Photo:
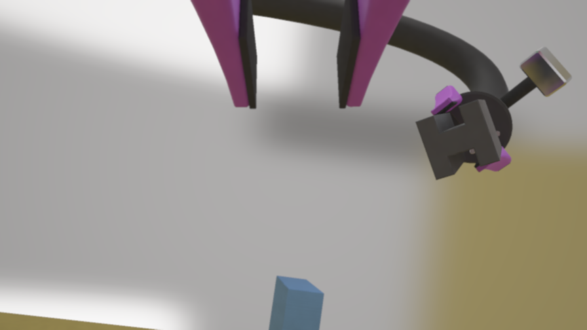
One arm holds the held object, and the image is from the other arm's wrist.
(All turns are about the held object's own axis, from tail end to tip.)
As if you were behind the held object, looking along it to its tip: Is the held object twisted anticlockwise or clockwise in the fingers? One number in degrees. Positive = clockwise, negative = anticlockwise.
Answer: -18.3
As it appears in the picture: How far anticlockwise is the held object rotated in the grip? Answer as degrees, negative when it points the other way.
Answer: -18.3
